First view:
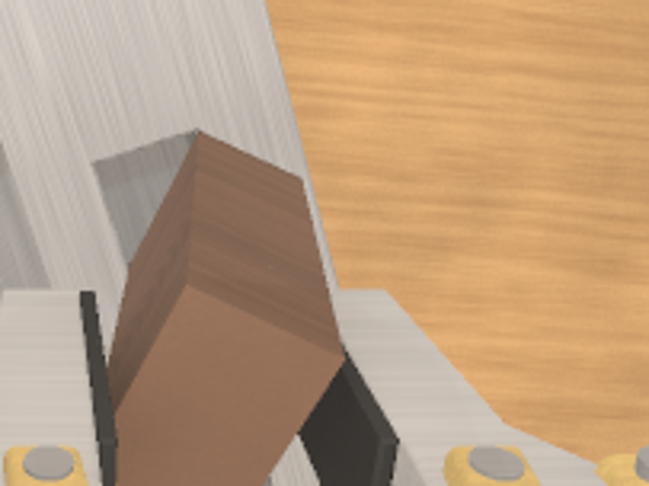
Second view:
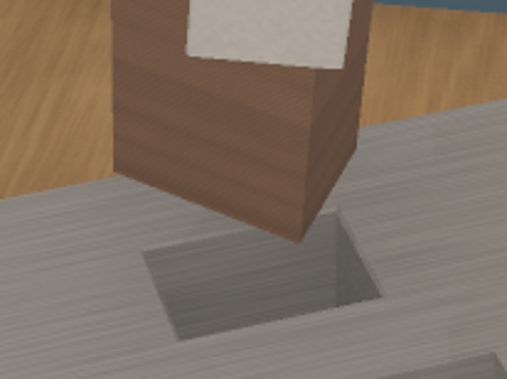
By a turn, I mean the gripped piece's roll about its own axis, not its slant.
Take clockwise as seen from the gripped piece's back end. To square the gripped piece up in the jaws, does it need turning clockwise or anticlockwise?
Anticlockwise
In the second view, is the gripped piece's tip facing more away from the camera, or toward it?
Away
